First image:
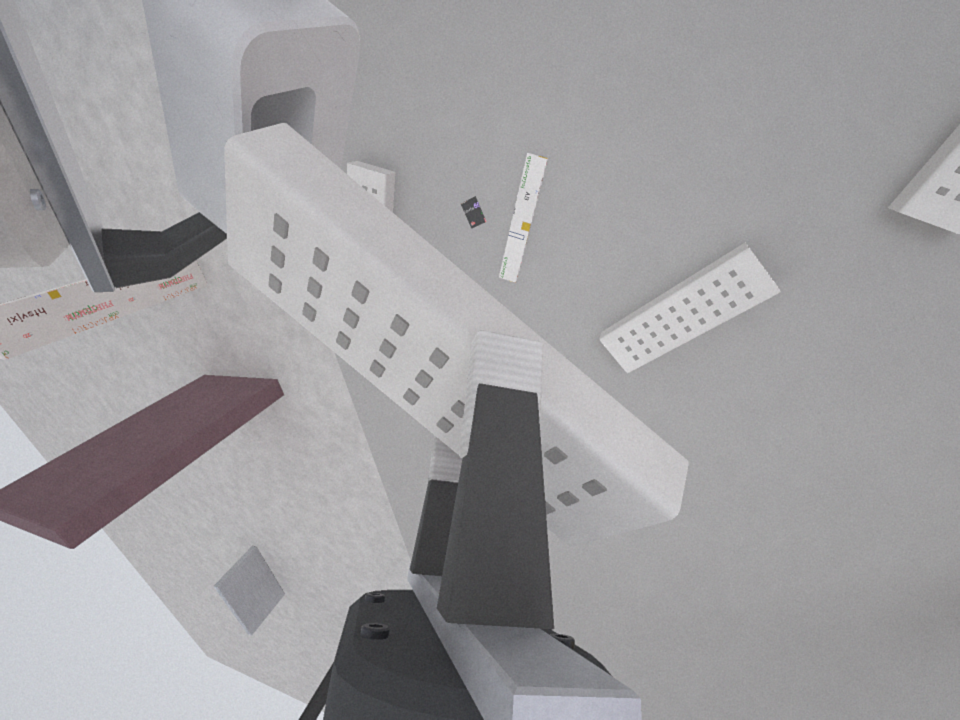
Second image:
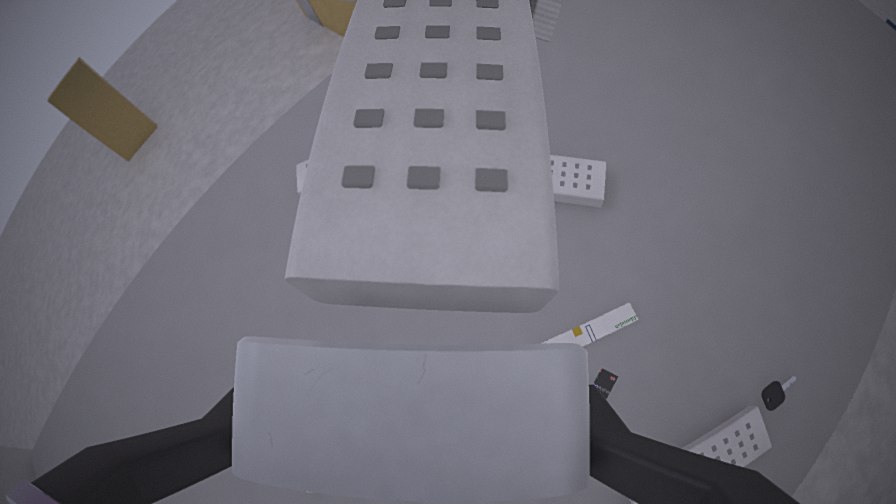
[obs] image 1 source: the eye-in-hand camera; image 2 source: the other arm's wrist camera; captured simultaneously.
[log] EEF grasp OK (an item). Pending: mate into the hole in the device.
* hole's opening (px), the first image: (283, 168)
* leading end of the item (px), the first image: (256, 200)
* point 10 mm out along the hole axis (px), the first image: (309, 189)
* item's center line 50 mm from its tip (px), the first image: (400, 321)
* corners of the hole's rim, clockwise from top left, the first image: (250, 99), (317, 84), (304, 215), (254, 239)
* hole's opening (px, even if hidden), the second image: (428, 351)
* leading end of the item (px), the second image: (421, 298)
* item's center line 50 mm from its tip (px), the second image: (438, 72)
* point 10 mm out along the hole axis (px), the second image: (429, 302)
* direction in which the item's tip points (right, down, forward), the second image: [-0.04, 0.94, -0.34]
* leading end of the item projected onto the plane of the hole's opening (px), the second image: (420, 342)
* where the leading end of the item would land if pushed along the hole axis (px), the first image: (235, 184)
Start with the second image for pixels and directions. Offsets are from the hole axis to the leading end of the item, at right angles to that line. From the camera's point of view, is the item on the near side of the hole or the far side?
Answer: The near side.
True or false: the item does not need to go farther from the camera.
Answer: False
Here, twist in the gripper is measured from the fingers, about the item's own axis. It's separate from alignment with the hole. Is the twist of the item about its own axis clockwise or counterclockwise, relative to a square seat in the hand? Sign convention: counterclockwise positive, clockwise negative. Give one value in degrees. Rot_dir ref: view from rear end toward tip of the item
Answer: -16.8
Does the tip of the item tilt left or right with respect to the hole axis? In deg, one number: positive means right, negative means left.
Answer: -2.3
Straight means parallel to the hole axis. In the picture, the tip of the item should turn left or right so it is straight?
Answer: right
